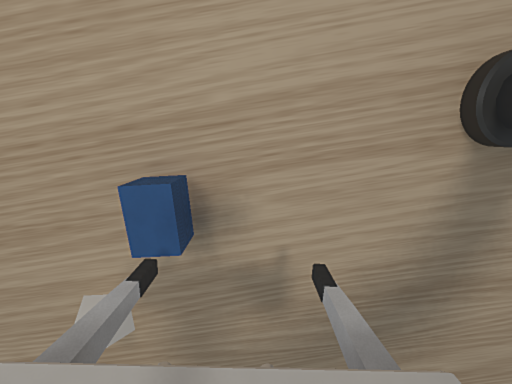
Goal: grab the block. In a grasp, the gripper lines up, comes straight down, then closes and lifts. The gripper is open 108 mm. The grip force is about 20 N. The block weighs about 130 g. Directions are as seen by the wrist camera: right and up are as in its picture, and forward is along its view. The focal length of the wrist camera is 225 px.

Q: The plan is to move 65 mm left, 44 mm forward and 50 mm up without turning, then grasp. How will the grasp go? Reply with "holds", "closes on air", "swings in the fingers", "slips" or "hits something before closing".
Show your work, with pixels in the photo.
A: Open fingertips: [105, 194] and [227, 198]
Their height above the table: 41 mm
Way in: clear.
The fingers overlap it by 5 mm from their tips.
Width at the pads: 46 mm
Once gripped, the pads press on it about 5° from head-on.
Weight: about 130 g
Center of mass: [160, 213], 24 mm horizontally from the middle of where it's gripped
The pads can hold that.
Answer: holds

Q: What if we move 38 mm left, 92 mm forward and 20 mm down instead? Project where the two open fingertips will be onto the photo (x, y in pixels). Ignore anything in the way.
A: [159, 256] and [257, 259]

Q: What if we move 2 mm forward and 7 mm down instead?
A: [159, 276] and [311, 280]

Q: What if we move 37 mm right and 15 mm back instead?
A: [206, 274] and [376, 279]

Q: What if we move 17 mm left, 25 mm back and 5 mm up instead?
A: [110, 272] and [293, 277]
